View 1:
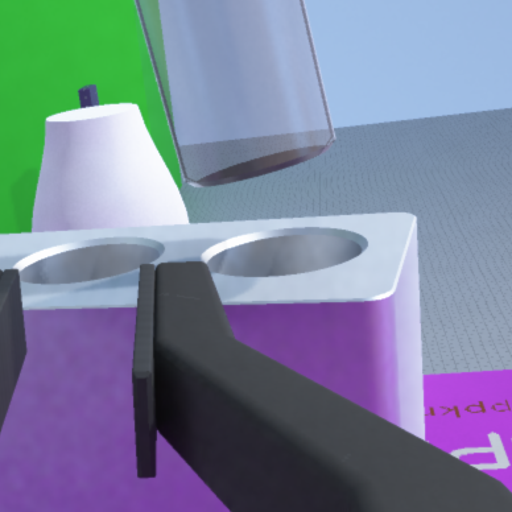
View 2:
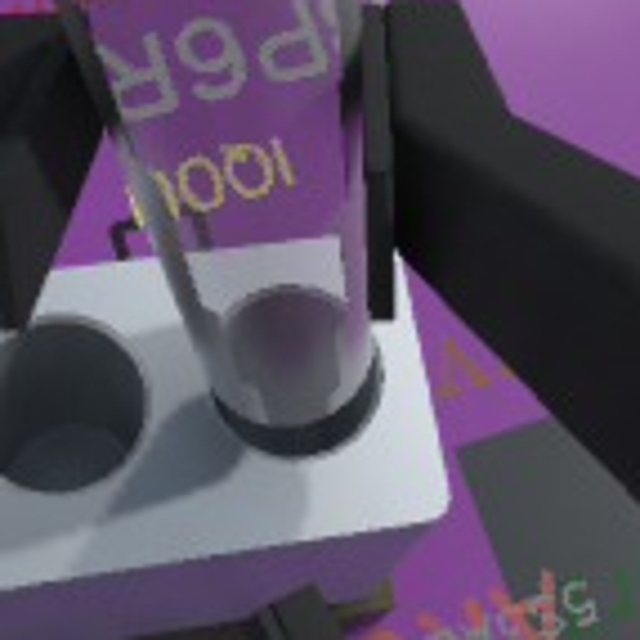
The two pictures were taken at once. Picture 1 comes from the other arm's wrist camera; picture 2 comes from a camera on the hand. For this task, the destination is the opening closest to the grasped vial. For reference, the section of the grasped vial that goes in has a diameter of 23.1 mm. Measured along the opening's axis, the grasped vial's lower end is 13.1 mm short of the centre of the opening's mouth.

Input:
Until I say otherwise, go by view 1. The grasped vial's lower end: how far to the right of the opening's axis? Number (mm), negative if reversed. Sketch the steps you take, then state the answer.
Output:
Leading end at (260, 165), opening at (282, 250)
Gap along the axis ≈ 13.1 mm
Pushed straight in, it lands at (268, 250)
Its miss has a component of 13.8 px to the left
Scale that way ≈ 6.58 px/mm
Offset = 13.8 / 6.58 = 2.1 mm
Final answer: -2.1
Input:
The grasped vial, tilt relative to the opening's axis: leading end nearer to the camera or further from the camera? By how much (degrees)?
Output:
4° nearer
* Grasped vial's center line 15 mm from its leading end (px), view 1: (235, 65)
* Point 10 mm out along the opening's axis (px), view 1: (276, 186)
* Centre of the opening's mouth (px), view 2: (293, 371)
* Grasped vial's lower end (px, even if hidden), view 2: (286, 341)
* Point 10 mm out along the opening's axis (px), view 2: (300, 348)
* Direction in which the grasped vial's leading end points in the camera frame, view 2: [0.04, 0.44, 0.90]
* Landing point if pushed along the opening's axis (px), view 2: (277, 371)
